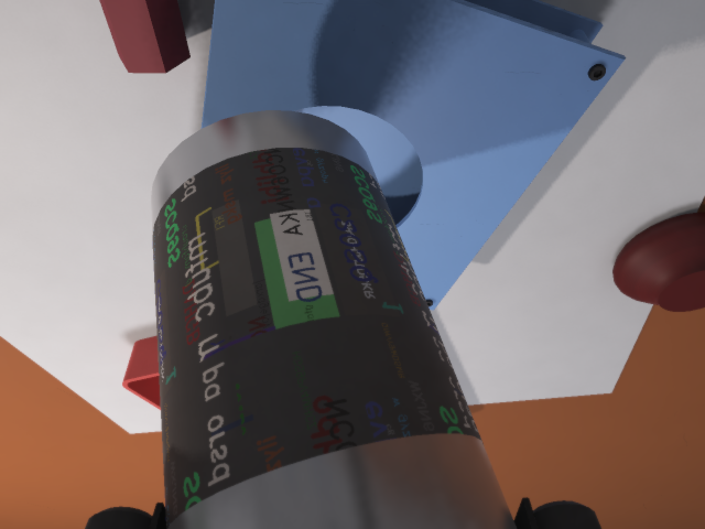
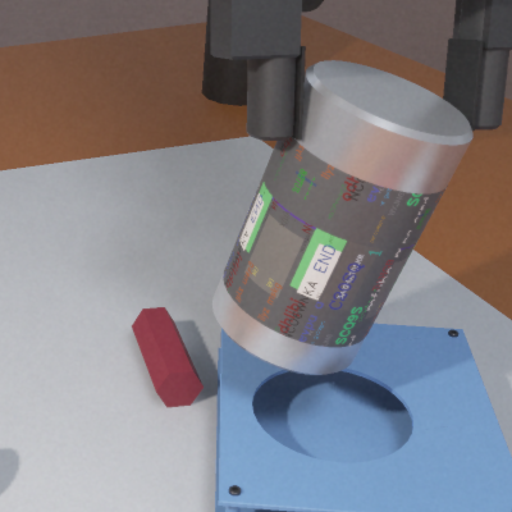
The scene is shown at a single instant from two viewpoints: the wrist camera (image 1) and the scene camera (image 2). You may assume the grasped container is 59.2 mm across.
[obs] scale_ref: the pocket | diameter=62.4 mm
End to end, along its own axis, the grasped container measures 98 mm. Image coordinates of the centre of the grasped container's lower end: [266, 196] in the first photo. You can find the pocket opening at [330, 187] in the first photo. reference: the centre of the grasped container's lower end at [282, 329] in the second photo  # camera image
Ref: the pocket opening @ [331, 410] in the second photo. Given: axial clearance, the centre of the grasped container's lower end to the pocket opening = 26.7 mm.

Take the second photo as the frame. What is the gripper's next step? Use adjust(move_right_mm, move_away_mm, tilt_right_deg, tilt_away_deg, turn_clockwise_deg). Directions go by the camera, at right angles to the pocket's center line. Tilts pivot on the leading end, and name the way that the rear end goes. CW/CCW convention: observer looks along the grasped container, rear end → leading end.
adjust(23.7, -11.1, -15, -2, 0)
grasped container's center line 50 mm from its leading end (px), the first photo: [303, 360]
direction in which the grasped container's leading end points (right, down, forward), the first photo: [-0.25, -0.79, 0.55]
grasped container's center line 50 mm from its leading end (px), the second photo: [333, 219]
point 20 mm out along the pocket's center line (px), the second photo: [339, 368]
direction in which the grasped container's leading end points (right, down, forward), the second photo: [-0.28, 0.78, 0.56]
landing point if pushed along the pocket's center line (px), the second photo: [274, 384]
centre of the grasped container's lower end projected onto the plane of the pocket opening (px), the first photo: [275, 136]

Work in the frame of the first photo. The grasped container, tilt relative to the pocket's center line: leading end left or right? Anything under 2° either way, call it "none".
left

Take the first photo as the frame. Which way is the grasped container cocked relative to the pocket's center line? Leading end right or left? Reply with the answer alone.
left

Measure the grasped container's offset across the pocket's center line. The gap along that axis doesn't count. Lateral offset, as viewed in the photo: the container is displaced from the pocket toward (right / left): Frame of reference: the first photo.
Left

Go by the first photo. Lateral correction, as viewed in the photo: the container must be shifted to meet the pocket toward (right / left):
Right
